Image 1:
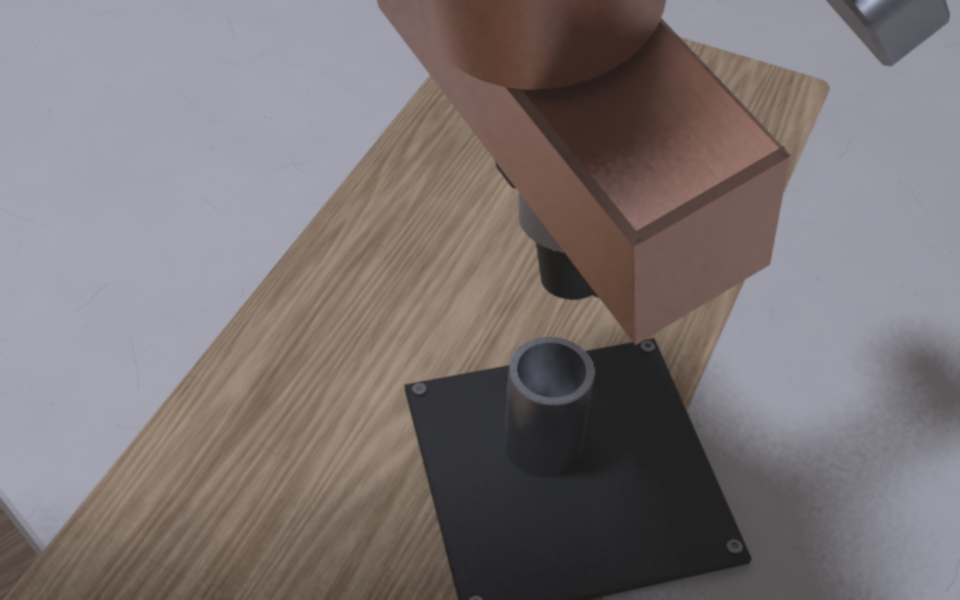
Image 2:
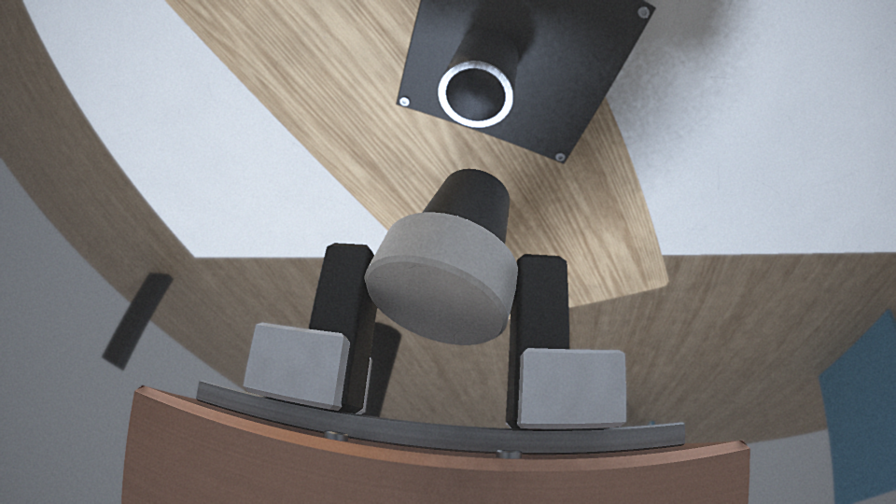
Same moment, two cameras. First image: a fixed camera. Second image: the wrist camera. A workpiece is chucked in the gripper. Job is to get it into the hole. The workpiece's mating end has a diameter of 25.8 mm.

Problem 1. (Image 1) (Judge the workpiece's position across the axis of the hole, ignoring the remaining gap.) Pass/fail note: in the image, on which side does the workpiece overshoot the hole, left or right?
Right
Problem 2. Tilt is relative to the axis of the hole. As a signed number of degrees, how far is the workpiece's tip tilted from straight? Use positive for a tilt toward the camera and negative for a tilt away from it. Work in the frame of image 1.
+5.0°
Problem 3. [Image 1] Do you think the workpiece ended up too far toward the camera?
Yes
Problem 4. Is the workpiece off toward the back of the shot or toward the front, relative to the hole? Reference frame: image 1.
Toward the front
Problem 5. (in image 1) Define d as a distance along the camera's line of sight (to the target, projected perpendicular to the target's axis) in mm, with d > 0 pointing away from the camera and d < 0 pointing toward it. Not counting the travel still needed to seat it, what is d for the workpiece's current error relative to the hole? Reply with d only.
-8.6
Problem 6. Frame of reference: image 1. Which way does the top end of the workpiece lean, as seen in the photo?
Left
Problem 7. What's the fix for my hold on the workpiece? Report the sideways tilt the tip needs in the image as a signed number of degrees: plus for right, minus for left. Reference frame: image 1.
-3.4°
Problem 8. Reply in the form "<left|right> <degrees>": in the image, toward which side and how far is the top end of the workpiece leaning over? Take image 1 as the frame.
left 3.4
